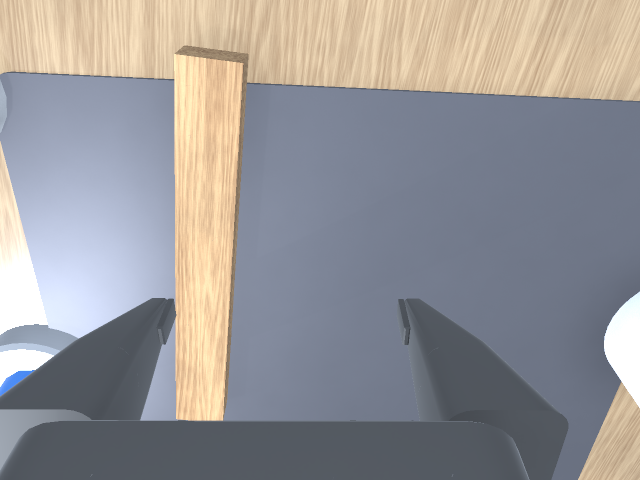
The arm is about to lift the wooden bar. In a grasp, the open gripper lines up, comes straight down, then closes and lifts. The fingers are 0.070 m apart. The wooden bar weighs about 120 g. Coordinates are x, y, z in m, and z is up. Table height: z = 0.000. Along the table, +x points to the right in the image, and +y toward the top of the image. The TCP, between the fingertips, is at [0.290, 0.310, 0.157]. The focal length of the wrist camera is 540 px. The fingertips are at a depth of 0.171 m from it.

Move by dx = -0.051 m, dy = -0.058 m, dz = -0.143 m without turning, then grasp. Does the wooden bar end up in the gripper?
Yes.

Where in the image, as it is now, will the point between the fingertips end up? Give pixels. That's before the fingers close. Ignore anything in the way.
[217, 240]

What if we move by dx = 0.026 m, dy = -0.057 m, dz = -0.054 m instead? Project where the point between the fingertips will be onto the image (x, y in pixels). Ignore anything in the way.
[352, 335]

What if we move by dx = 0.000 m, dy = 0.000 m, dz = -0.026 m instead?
[290, 262]

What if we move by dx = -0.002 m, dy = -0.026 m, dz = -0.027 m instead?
[285, 318]

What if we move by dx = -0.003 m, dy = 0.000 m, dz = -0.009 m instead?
[279, 290]

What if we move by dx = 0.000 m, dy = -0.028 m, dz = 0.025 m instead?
[284, 432]

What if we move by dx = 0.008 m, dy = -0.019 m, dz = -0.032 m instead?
[313, 297]

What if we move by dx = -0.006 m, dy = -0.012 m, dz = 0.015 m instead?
[264, 367]
